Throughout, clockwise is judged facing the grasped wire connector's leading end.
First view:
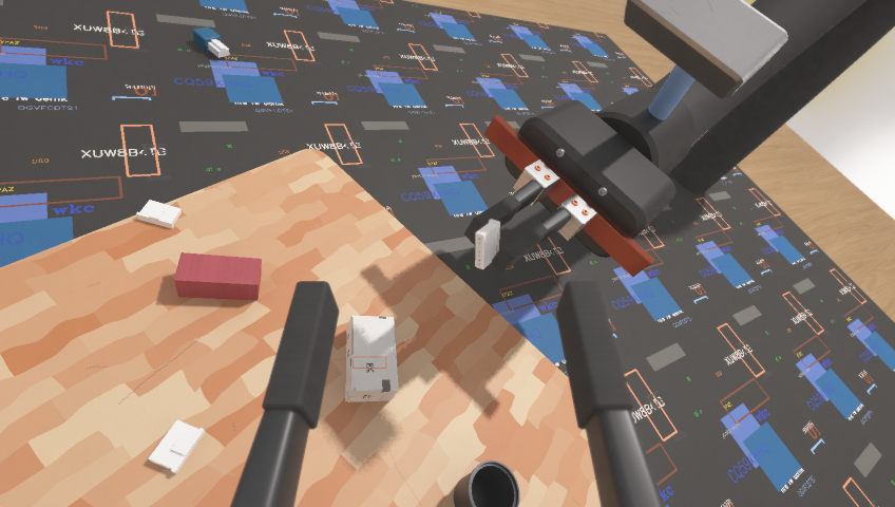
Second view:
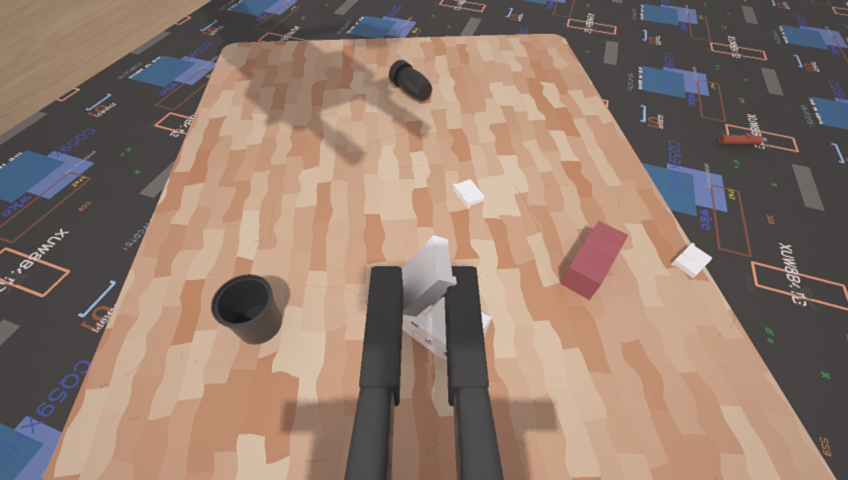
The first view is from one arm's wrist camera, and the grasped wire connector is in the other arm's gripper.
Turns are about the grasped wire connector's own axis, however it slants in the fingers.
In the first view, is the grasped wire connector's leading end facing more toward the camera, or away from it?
toward
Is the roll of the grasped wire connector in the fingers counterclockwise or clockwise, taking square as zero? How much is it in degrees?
counterclockwise, 30 degrees
